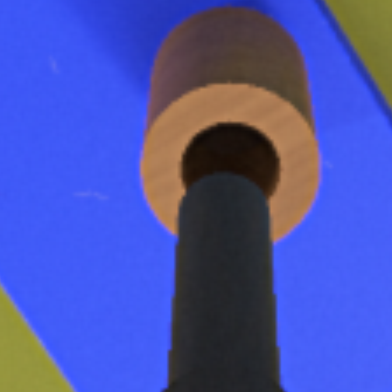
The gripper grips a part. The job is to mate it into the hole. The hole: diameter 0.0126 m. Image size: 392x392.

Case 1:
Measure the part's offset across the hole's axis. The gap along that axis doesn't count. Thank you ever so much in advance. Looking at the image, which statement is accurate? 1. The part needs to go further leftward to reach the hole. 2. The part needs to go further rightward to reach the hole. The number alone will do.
2
